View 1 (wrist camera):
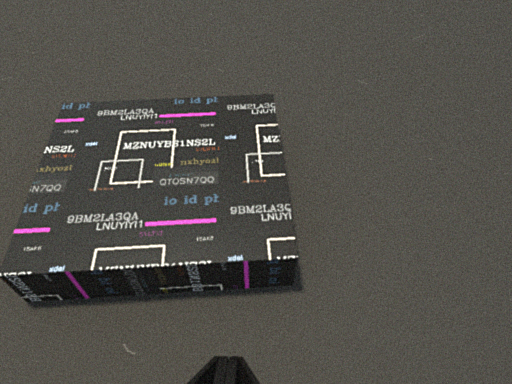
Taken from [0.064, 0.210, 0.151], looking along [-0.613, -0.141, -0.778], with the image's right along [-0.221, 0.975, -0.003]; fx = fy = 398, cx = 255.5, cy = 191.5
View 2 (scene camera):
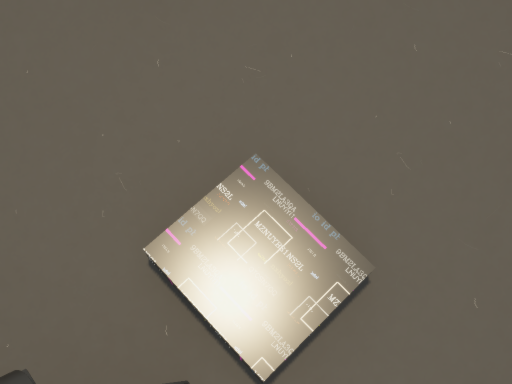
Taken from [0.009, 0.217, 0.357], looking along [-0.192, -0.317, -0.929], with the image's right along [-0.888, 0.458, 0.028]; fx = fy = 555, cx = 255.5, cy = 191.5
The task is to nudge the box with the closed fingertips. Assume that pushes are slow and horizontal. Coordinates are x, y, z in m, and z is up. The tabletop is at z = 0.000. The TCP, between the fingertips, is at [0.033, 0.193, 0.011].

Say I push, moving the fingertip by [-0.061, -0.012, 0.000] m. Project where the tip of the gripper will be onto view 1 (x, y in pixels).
[239, 225]

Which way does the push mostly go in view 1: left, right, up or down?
up

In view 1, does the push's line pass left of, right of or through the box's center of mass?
Right of it

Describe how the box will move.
It slides, and turns counterclockwise by about 15° (seen from above).

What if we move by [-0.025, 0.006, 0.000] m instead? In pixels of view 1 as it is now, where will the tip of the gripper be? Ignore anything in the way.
[261, 313]
